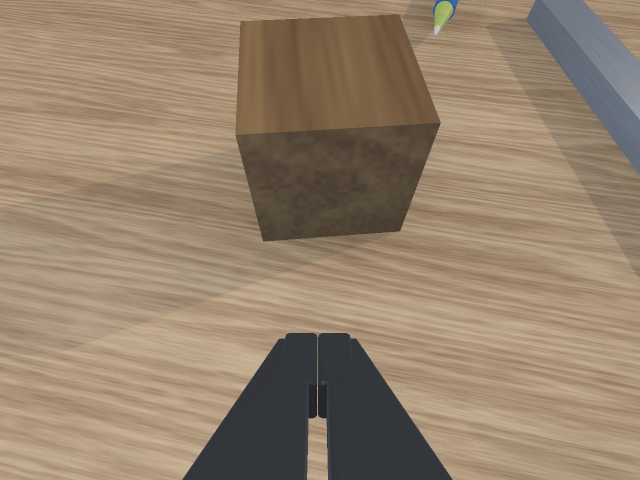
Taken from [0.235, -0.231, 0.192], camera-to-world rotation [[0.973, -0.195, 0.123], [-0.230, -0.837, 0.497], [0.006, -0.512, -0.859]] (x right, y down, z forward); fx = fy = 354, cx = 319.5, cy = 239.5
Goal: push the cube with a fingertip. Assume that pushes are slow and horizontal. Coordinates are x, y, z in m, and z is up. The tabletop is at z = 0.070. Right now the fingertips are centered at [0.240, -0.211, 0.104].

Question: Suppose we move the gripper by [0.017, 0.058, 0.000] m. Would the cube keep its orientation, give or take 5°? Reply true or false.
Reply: true
